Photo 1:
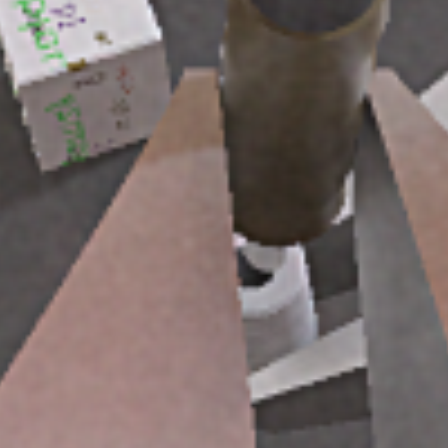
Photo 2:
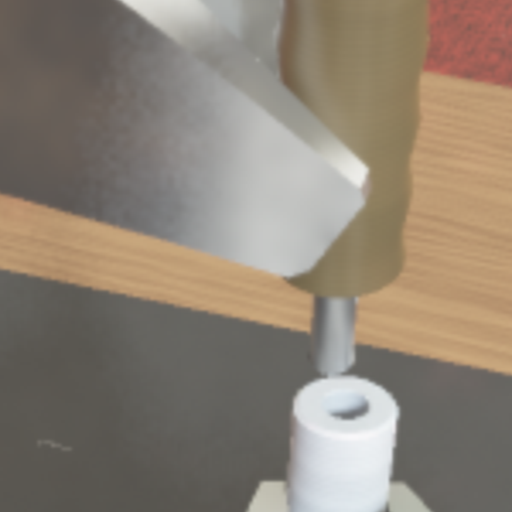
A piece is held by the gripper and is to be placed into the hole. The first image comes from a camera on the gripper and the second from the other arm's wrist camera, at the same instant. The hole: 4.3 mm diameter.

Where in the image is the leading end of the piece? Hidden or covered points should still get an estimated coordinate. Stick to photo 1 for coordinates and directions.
(266, 251)
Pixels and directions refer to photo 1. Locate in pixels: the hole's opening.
(250, 266)
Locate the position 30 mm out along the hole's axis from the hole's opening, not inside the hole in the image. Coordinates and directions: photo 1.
(210, 99)
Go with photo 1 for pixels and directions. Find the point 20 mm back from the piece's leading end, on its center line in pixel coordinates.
(285, 134)
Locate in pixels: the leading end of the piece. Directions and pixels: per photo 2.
(331, 360)
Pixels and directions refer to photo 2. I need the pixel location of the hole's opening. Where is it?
(345, 404)
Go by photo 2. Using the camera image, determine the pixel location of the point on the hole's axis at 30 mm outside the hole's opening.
(375, 87)
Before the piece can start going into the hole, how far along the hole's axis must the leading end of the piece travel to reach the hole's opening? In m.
0.006 m
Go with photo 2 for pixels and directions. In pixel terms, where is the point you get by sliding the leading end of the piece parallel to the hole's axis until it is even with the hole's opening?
(326, 412)
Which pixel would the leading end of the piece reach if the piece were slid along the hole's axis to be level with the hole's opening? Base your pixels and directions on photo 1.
(272, 278)
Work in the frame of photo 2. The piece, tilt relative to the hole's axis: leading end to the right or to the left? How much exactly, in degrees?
1 degree right
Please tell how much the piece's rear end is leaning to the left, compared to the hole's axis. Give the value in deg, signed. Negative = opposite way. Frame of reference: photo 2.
1
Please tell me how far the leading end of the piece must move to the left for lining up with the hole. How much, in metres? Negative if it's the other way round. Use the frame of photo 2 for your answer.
-0.002
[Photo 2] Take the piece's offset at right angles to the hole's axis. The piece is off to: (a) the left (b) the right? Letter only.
a
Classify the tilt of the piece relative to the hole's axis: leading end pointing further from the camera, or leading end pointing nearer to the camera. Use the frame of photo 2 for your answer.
Further
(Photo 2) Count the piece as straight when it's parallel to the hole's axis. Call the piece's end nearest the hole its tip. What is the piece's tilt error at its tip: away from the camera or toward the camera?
The tip is off by 9° away from the camera.
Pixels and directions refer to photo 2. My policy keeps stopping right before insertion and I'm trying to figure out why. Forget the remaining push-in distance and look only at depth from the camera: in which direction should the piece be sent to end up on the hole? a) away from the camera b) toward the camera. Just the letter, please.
a
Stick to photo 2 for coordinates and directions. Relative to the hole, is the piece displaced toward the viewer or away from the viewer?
Toward the viewer
